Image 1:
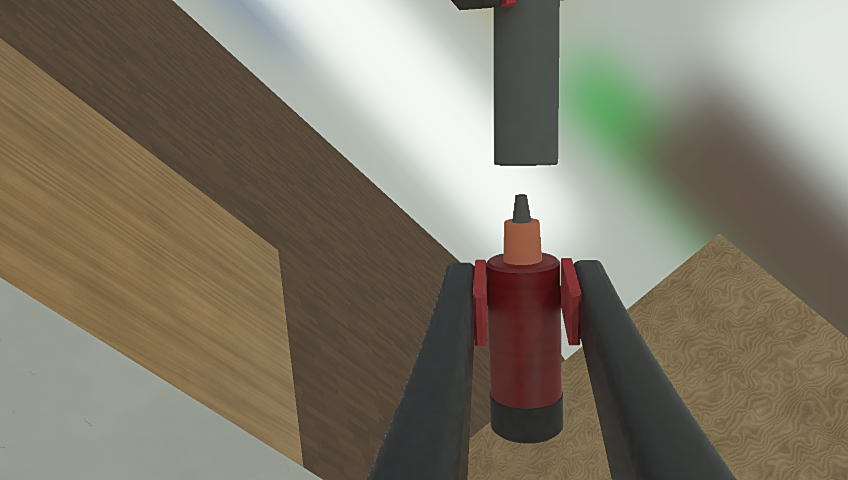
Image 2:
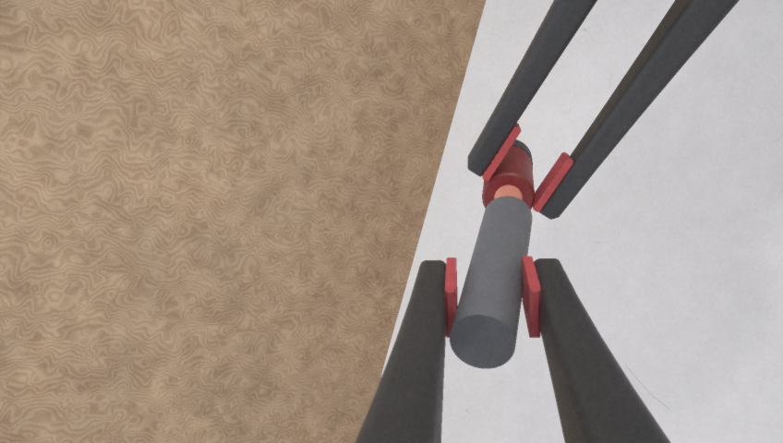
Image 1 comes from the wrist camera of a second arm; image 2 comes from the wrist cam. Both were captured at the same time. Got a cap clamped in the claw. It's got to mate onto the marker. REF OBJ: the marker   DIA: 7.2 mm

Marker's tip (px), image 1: (521, 195)
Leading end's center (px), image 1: (525, 164)
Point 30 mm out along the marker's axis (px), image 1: (516, 22)
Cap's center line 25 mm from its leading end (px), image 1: (526, 19)
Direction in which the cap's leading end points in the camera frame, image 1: [0.01, 0.99, 0.13]
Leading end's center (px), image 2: (508, 217)
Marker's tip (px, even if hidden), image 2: (508, 215)
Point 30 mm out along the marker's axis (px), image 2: (507, 269)
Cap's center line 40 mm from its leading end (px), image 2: (488, 311)
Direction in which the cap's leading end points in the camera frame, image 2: [0.24, -0.44, 0.86]
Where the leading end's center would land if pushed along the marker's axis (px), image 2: (508, 208)
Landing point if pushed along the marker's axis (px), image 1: (526, 196)
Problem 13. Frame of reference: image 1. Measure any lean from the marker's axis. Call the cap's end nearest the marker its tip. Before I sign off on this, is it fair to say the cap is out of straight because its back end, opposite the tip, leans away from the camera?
Yes
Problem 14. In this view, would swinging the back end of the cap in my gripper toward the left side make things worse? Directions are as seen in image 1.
No
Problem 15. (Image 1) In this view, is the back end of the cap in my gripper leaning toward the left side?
No
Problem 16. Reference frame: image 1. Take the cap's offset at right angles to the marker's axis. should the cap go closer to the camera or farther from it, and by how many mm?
farther from the camera, 1.4 mm
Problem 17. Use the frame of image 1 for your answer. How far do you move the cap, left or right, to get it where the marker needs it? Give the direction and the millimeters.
0.9 mm left
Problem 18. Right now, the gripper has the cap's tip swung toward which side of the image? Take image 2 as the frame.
Right
